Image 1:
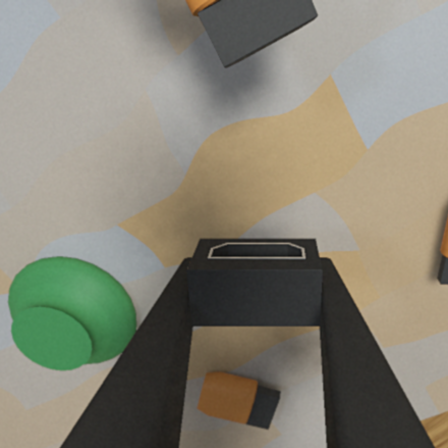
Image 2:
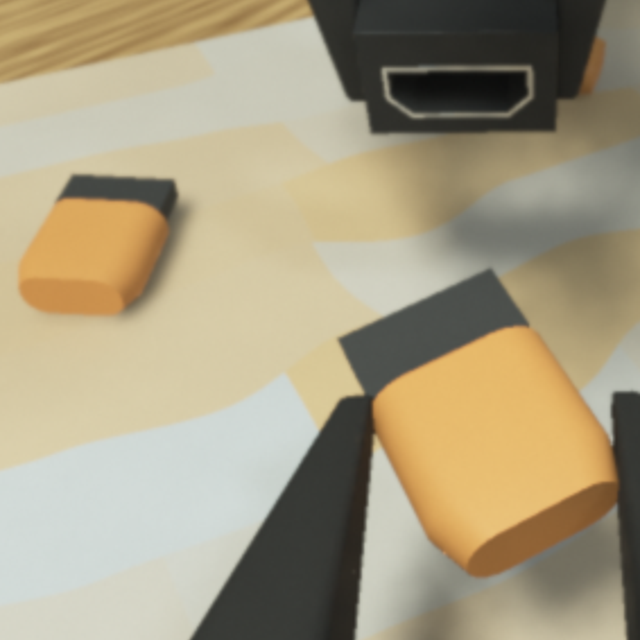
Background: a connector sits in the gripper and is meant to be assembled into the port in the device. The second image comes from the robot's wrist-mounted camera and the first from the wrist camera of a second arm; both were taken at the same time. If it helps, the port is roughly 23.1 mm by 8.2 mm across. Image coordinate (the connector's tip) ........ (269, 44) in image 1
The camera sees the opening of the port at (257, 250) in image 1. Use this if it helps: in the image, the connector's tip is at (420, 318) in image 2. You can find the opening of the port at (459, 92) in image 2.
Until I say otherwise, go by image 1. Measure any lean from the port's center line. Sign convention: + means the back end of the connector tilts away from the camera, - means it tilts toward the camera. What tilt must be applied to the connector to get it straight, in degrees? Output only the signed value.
-3
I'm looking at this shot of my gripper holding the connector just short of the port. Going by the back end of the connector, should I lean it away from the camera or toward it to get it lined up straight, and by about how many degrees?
Toward the camera, 3°
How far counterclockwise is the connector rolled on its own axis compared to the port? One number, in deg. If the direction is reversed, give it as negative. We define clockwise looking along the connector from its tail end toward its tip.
7
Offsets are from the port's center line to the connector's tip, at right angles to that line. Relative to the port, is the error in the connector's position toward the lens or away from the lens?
Away from the lens
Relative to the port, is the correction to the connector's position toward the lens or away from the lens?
Toward the lens
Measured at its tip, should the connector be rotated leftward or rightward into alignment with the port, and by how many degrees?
Leftward, 27°
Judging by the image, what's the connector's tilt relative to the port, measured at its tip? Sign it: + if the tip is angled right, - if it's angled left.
27°
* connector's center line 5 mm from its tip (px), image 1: (259, 21)
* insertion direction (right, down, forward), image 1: [0.00, 0.91, 0.42]
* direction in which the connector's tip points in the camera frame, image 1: [0.45, 0.83, 0.33]
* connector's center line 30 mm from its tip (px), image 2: (520, 487)
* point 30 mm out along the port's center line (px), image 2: (450, 208)
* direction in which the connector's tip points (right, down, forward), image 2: [-0.47, -0.69, 0.55]
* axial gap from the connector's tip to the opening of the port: 48 mm
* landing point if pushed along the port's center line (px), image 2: (439, 113)
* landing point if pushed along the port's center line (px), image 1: (271, 243)
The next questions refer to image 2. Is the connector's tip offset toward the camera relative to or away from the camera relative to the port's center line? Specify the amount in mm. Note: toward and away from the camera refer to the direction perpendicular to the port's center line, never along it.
away, 5 mm
